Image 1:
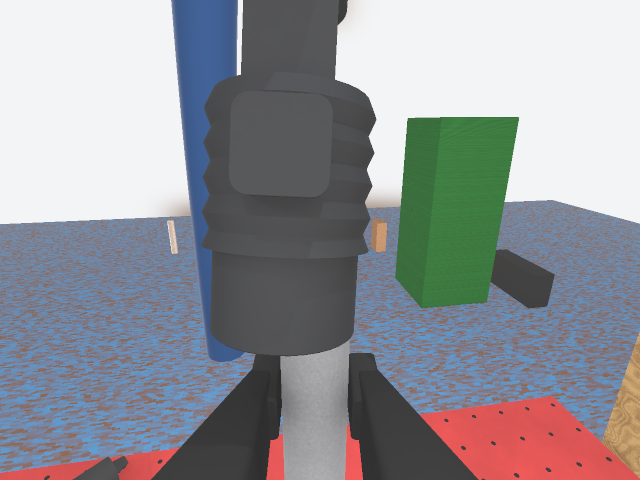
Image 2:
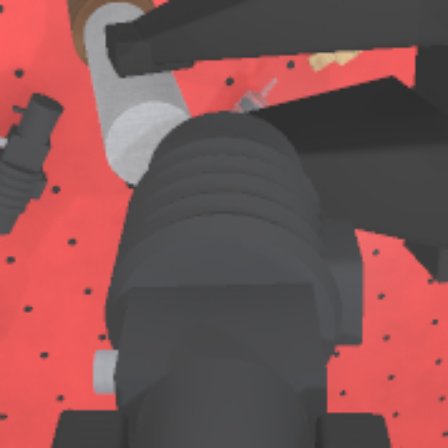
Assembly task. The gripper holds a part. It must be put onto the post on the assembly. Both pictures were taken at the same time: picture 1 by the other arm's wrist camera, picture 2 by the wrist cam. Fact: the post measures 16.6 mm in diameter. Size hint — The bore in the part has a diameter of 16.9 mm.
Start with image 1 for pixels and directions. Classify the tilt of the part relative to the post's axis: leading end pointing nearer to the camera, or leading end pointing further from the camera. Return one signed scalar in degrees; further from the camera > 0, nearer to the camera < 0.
-12
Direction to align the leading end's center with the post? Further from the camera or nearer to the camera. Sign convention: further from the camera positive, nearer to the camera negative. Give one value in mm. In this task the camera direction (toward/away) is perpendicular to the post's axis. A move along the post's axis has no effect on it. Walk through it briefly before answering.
Image 1: leading end at (283, 325), post at (314, 320)
Image 2: leading end at (225, 183), post at (152, 145)
Let g be the gap along the axis, d the offset away from image 1's camera, and s the offset to the right in image 1
s ≈ -6.7 mm
In image 1 it looks -1.1 mm out along the axis: 0.85 g + 0.52 d + 0.02 s = -1.1
In image 2 it looks 10.2 mm across the axis (right is positive): -0.99 d + 0.15 s = 10.2
Solving: g = 5.8 mm, d = -11.3 mm
Answer: 11.3
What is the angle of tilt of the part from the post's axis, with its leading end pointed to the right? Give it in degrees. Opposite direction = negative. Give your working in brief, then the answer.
Leading end at (283, 325)
50 mm back along its center line: (294, 63)
If it were straight, that would be at (274, 40)
The difference has a component of 16.7 px to the right
At about 5.9 px/mm, that's 16.7 / 5.9 = 2.8 mm
Its rear end leans asin(2.8 / 50) = 3° that way, so its leading end points to the left
Answer: -3
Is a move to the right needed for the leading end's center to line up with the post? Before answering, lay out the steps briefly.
Leading end at (283, 325), post at (314, 320)
Gap along the axis ≈ 5.8 mm
Pushed straight on, it lands at (284, 351)
Its miss has a component of 30.9 px to the left
Scale that way ≈ 4.6 px/mm
Offset = 30.9 / 4.6 = 6.7 mm
Answer: yes
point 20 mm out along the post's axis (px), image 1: (314, 238)
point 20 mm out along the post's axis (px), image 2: (169, 201)
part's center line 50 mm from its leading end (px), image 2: (223, 370)
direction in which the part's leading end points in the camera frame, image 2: [0.01, -0.36, 0.93]
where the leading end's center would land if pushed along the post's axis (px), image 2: (218, 167)
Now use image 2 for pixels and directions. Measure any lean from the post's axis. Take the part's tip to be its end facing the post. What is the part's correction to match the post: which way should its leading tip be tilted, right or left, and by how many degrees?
Left, 11 degrees
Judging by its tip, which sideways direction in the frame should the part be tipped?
Left
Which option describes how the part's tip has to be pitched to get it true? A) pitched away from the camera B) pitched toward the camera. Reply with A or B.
B
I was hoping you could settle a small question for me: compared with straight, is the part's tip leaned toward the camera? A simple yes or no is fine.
No
